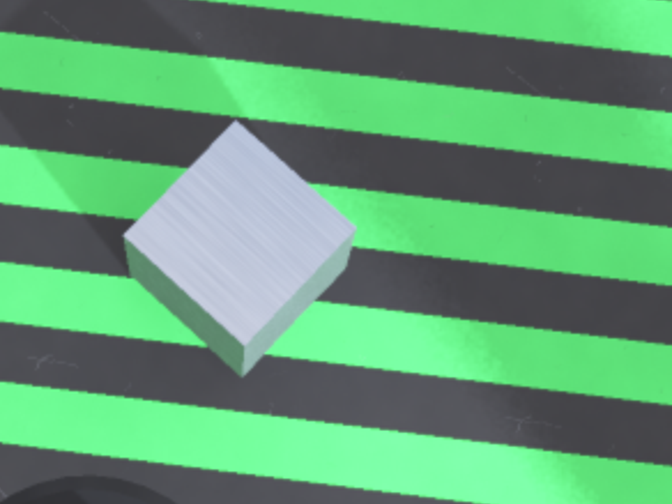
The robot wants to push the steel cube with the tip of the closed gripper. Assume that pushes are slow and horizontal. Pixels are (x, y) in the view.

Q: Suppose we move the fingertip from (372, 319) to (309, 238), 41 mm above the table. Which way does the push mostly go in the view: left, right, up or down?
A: up

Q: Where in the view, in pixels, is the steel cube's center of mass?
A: (239, 252)

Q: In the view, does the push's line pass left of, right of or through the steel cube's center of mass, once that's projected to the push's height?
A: Right of it

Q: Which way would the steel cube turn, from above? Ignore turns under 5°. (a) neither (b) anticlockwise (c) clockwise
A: b
